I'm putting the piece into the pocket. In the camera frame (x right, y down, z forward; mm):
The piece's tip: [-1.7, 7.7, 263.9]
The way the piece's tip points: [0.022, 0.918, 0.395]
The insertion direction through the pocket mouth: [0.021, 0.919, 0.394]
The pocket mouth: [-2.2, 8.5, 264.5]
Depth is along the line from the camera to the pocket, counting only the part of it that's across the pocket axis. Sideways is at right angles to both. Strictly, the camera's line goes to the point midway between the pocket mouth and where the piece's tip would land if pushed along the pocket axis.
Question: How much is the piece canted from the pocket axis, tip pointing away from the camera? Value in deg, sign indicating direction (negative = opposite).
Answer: 0
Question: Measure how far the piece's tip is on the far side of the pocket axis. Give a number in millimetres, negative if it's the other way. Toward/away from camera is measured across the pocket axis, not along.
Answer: -0.3
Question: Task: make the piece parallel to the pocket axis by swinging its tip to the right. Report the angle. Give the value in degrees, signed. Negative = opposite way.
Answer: 0
